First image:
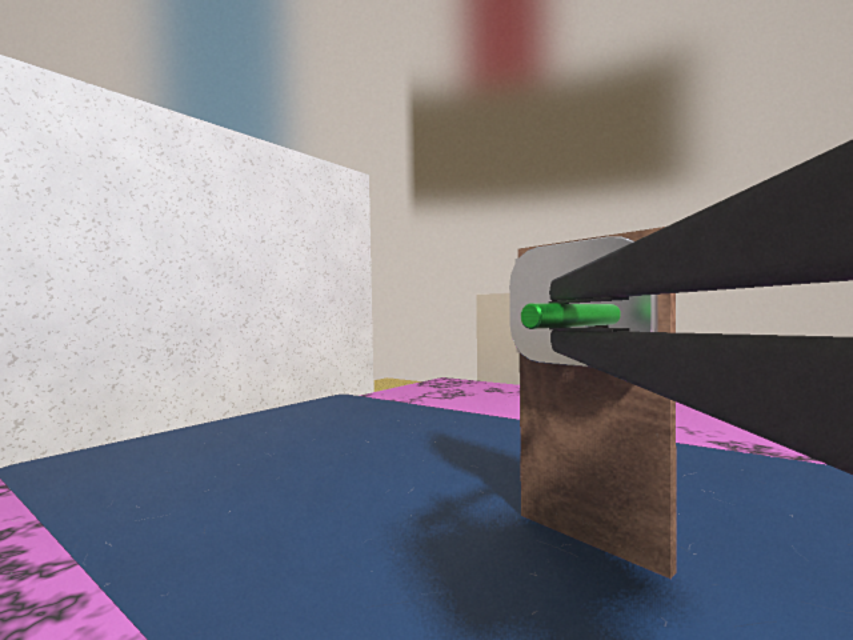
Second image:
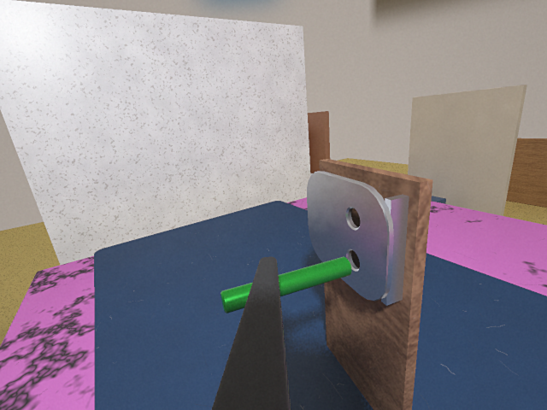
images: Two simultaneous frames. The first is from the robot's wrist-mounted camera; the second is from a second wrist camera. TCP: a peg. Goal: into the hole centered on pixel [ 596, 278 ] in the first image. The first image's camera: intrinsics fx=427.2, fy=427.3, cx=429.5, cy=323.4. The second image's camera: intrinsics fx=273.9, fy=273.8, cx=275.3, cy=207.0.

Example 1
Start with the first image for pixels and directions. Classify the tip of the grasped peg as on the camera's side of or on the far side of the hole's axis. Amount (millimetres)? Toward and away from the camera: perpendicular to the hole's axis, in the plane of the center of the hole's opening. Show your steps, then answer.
The first image: leading end at [611, 314], hole at [596, 278]
The second image: leading end at [347, 265], hole at [352, 218]
Let g be the gap along the axis, d the offset away from the first image's camera, and s the offset downward in the first image
s ≈ 13.1 mm
In the first image it looks -6.4 mm out along the axis: 0.46 g + 0.88 d - 0.07 s = -6.4
In the second image it looks 6.7 mm out along the axis: 0.84 g + 0.47 d + 0.26 s = 6.7
Solving: g = 10.5 mm, d = -11.7 mm
So: camera's side, 11.7 mm
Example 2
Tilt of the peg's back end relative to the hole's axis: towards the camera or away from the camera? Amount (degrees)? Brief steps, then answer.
Leading end at [611, 314]
30 mm back along its center line: [565, 315]
If it were straight, that would be at [565, 316]
The difference has a component of 0.1 px away from the camera
At about 2.89 px/mm, that's 0.1 / 2.89 = 0.0 mm
Its back end leans asin(0.0 / 30) = 0° that way
So: 0 deg
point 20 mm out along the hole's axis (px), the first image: [568, 276]
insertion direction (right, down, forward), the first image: [0.75, -0.03, 0.66]
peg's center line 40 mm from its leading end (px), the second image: [247, 295]
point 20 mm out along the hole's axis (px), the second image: [310, 228]
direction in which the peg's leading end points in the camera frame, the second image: [0.93, -0.19, 0.31]
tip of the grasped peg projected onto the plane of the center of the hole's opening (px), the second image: [369, 258]
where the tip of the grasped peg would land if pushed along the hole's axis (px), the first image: [624, 313]
